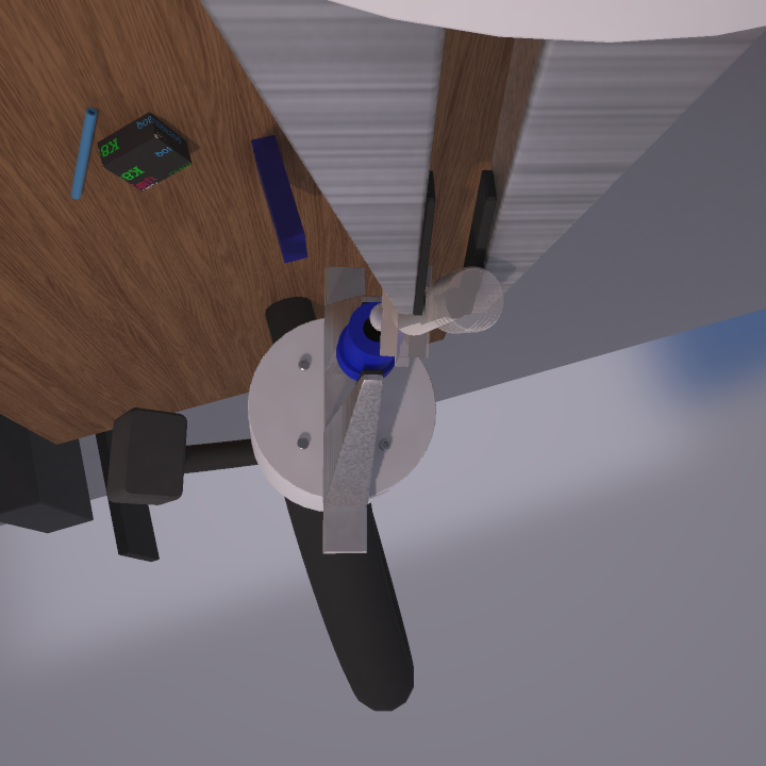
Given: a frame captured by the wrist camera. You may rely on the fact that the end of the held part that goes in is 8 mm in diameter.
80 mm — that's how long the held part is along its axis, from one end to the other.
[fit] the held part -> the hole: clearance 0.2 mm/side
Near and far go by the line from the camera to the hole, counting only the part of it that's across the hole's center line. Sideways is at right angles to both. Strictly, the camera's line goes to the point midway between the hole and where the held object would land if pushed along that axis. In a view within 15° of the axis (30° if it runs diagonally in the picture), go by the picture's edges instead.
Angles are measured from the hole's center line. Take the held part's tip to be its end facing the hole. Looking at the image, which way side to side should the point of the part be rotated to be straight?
Right
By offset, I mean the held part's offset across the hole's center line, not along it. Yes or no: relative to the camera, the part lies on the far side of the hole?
No
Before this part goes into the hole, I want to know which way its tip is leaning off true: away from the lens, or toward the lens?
Away from the lens
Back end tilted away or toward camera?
toward
